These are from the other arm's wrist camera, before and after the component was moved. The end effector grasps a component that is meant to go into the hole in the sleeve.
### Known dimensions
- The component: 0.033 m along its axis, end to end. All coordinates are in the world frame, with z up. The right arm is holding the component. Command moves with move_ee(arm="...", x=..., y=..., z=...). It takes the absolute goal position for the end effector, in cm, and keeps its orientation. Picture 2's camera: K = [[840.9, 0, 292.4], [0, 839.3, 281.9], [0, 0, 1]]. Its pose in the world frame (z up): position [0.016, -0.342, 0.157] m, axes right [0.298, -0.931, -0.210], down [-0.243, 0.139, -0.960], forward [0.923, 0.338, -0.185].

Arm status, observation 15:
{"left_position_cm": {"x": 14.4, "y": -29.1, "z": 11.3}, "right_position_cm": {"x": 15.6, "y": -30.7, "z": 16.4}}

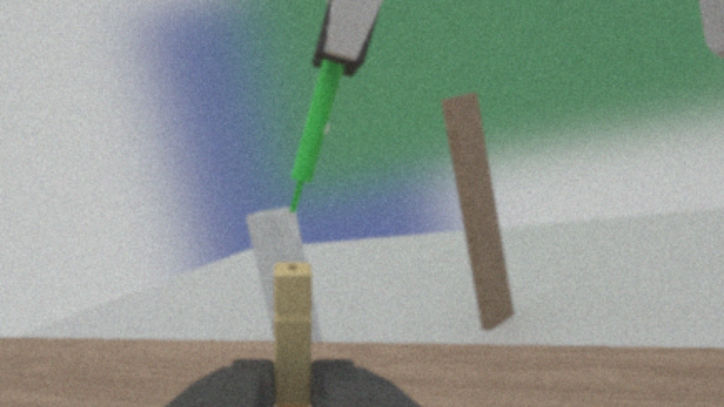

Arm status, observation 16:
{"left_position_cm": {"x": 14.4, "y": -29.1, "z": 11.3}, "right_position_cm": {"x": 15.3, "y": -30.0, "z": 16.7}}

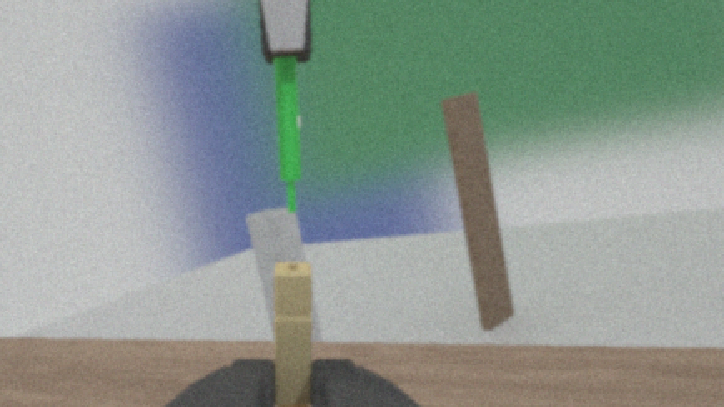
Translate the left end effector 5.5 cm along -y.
move_ee(arm="left", x=14.4, y=-34.6, z=11.3)
